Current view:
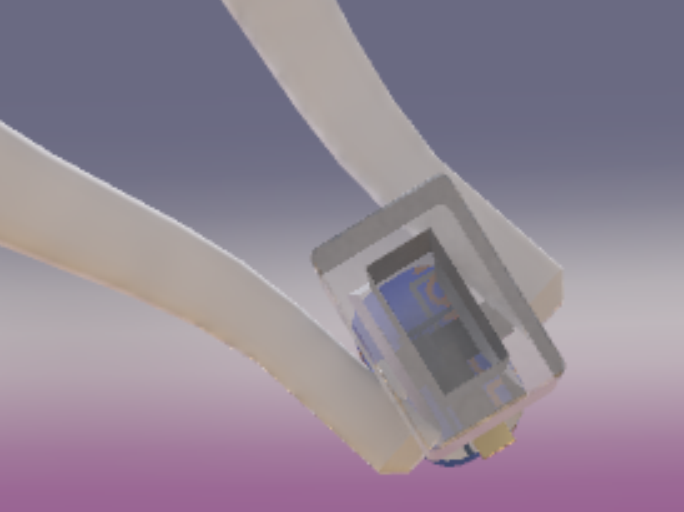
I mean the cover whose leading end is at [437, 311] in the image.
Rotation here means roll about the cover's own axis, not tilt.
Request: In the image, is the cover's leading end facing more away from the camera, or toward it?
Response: toward
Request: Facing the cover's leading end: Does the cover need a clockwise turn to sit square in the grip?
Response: no
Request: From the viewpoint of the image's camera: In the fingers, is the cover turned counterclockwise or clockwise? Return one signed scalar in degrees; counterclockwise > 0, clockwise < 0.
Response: -16
